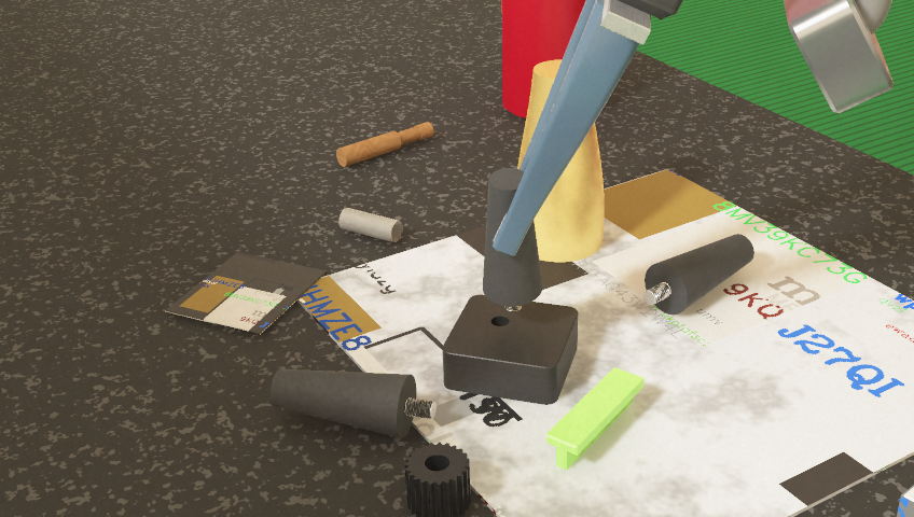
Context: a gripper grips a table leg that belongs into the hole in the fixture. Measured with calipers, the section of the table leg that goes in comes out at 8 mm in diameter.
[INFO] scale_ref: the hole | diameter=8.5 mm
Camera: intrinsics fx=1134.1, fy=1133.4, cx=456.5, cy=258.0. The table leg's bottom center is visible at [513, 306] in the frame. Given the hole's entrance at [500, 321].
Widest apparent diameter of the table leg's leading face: 17 px
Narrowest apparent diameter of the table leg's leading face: 11 px
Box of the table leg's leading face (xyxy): [505, 301, 521, 312]
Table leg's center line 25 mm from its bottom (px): [511, 264]
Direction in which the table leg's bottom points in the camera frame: [0.06, 0.78, 0.62]
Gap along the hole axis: 8.5 mm
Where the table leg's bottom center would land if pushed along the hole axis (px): [513, 322]
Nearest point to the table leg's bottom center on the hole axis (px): [499, 305]
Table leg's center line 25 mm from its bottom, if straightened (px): [513, 259]
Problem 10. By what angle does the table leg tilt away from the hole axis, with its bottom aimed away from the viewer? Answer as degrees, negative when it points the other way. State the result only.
9
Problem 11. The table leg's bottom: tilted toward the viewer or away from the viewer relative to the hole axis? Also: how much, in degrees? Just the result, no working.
9° away
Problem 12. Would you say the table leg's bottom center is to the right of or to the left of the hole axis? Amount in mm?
6.3 mm right
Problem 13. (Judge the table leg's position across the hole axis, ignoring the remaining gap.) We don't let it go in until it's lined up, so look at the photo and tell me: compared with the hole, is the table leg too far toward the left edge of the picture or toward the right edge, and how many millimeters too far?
Toward the right edge, 6.3 mm
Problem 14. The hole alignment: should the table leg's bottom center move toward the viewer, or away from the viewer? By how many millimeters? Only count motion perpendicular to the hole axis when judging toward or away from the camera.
0.9 mm away
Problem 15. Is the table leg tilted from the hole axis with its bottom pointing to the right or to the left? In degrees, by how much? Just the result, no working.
1° right
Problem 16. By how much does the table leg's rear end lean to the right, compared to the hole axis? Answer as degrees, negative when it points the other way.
-1
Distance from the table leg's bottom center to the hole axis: 6.3 mm
